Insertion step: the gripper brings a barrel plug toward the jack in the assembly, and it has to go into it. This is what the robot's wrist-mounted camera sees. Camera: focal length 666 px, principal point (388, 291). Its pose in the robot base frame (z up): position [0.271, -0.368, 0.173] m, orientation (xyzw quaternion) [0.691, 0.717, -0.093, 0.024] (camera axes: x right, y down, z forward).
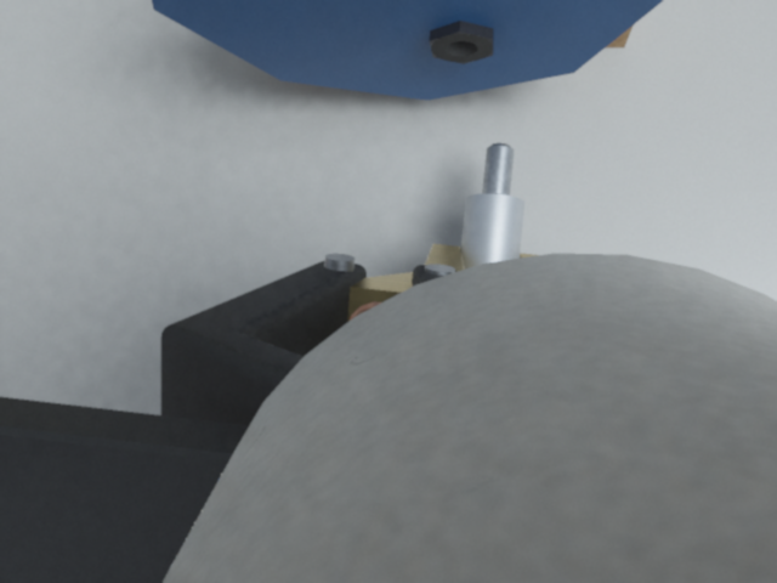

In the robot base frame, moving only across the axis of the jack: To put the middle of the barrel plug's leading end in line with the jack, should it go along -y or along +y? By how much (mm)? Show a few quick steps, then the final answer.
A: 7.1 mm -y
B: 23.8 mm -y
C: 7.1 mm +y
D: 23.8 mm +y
Move right ≈ -7.8 mm, along [0.00, 1.00, -0.04]
Move to the far side ≈ -16.4 mm, along [0.00, -0.04, -1.00]
y: -7.8 × 1.0 + -16.4 × -0.04 = -7.1 mm
Answer: A
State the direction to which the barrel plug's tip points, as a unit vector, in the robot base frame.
[-1.00, 0.07, 0.01]
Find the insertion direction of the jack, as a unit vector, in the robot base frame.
[-1.00, 0.00, 0.00]
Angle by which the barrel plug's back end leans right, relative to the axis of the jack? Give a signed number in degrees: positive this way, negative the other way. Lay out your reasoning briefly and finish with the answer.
Tip at (500, 145)
20 mm back along its center line: (490, 245)
If it were straight, that would be at (497, 246)
The difference has a component of 7.2 px left
At about 5.19 px/mm, that's 7.2 / 5.19 = 1.4 mm
Its back end leans asin(1.4 / 20) = 4° that way, so its tip points right
Answer: -4
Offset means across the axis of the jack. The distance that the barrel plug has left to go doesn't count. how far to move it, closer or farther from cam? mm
closer, 16.4 mm
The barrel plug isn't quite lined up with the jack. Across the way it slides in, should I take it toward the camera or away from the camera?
toward
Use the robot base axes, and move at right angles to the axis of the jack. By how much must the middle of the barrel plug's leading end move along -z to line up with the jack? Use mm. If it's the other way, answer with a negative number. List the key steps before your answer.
Move right ≈ -7.8 mm, along [0.00, 1.00, -0.04]
Move to the far side ≈ -16.4 mm, along [0.00, -0.04, -1.00]
z: -7.8 × -0.04 + -16.4 × -1.0 = 16.7 mm
Answer: -16.7
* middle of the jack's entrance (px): (461, 48)
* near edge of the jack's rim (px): (461, 41)
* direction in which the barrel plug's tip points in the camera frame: [0.11, -0.99, 0.07]
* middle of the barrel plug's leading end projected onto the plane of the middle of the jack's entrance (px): (502, 85)
